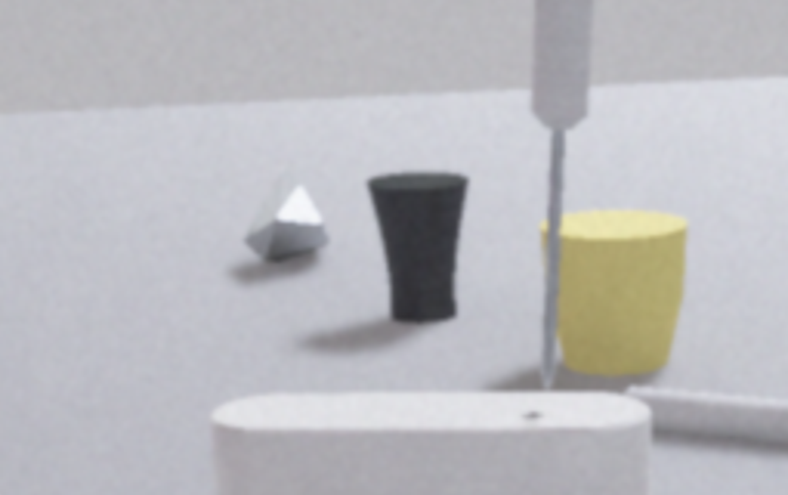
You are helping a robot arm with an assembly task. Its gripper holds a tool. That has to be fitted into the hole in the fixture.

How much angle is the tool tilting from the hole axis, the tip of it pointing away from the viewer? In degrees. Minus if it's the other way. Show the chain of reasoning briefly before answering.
If it were straight, the tool would be seen about 75° from end-on
It's seen about 76° from end-on
Its back end leans 76 - 75 = 1° away from the viewer, so its tip points toward the viewer
So: -1

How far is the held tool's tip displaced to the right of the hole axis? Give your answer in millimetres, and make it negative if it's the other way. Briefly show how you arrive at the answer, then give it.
Tip at (546, 391), hole at (532, 415)
Gap along the axis ≈ 3.4 mm
Pushed straight in, it lands at (547, 415)
Its miss has a component of 15.4 px to the right
Scale that way ≈ 7.32 px/mm
Offset = 15.4 / 7.32 = 2.1 mm
So: +2.1

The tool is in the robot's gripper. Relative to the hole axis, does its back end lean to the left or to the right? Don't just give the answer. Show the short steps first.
Tip at (546, 391)
50 mm back along its center line: (563, 20)
If it were straight, that would be at (535, 20)
The difference has a component of 27.4 px to the right
At about 7.66 px/mm, that's 27.4 / 7.66 = 3.6 mm
Its back end leans asin(3.6 / 50) = 4° that way, so its tip points to the left
So: Right
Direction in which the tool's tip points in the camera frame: [-0.06, 0.96, 0.27]
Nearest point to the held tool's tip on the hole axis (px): (531, 391)
